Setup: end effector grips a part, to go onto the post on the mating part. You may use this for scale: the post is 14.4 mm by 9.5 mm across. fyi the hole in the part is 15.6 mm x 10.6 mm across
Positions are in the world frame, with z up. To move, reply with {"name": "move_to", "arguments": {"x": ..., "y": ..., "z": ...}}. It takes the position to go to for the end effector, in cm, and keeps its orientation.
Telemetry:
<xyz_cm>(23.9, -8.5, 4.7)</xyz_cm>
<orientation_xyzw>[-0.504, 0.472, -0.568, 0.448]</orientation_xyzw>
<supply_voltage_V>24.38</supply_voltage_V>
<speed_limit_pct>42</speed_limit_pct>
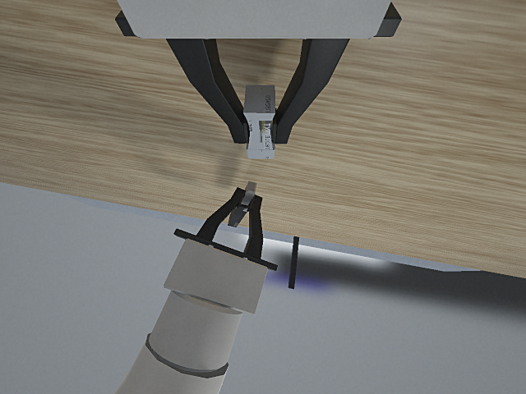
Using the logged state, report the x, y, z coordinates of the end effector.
(23.9, -8.5, 4.7)
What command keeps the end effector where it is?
{"name": "move_to", "arguments": {"x": 23.9, "y": -8.5, "z": 4.7}}
